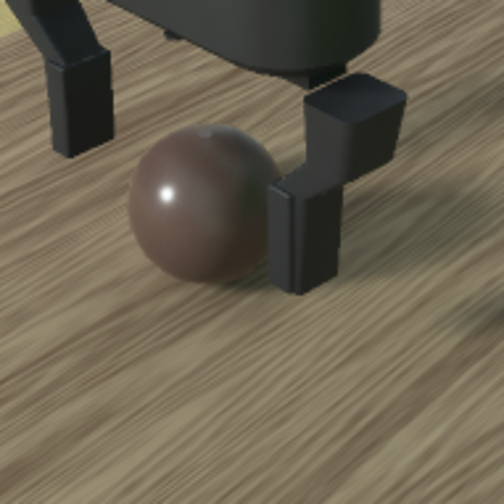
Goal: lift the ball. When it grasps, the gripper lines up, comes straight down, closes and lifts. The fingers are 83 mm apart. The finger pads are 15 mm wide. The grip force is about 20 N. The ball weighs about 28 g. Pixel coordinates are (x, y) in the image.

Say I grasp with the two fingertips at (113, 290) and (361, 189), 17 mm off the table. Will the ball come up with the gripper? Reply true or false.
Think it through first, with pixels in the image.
Way in: clear.
The fingers overlap it by 26 mm from their tips.
Width at the pads: 41 mm
Once gripped, the pads press on it about 20° from head-on.
Weight: about 28 g
Center of mass: (207, 203), 15 mm horizontally from the middle of where it's gripped
The pads can hold that.
Answer: true
